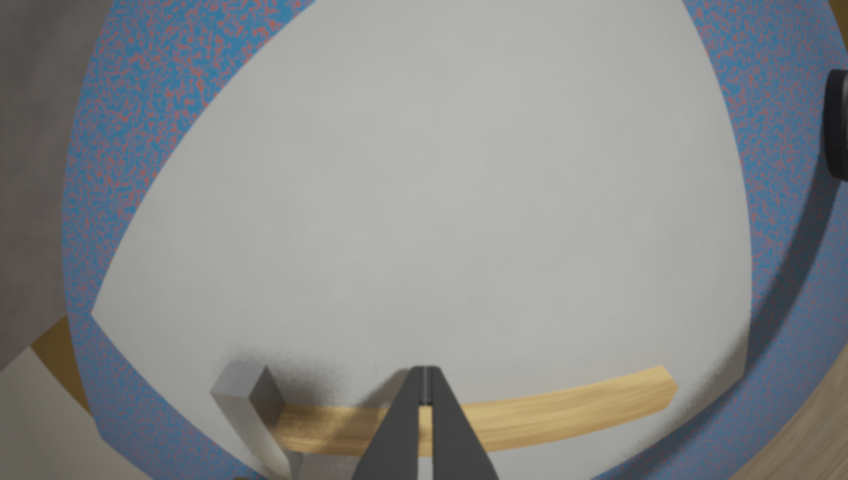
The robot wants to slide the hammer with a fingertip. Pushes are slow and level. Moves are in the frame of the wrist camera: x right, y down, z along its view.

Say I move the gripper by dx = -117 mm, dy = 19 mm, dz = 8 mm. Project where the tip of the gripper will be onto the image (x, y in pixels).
(210, 375)

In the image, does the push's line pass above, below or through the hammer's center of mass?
Above it

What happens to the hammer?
It slides, and turns counterclockwise by about 30° (seen from above).

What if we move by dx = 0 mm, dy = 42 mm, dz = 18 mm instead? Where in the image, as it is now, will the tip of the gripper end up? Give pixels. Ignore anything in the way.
(425, 425)
